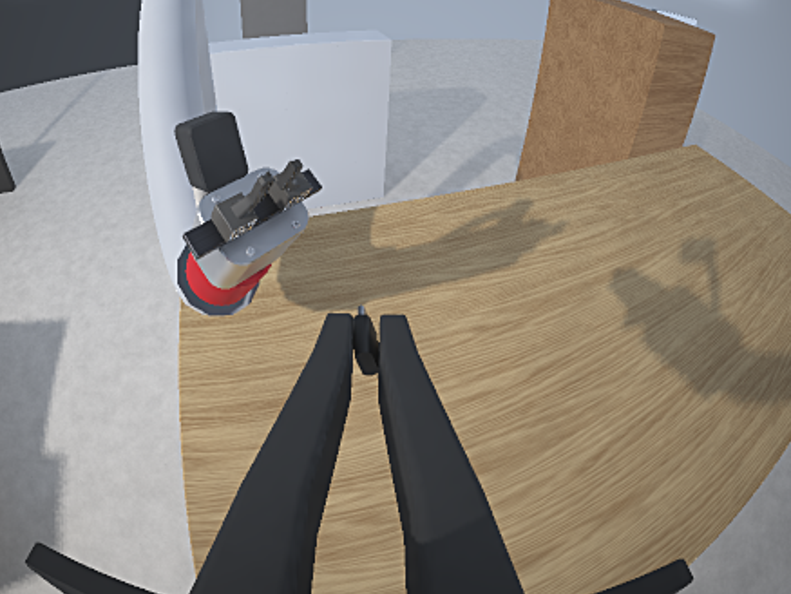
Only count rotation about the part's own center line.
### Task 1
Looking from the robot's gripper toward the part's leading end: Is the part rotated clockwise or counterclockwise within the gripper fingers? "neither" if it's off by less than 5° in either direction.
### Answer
Counterclockwise
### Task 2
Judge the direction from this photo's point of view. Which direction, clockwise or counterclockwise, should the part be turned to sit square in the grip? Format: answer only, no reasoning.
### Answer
Clockwise
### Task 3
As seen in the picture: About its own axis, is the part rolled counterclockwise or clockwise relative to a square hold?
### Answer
Counterclockwise
